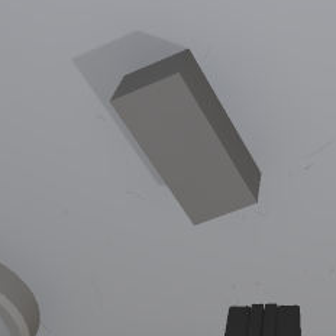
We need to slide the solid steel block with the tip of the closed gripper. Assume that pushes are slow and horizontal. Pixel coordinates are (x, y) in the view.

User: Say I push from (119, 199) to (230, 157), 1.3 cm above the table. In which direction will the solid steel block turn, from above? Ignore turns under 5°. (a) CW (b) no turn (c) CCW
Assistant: c
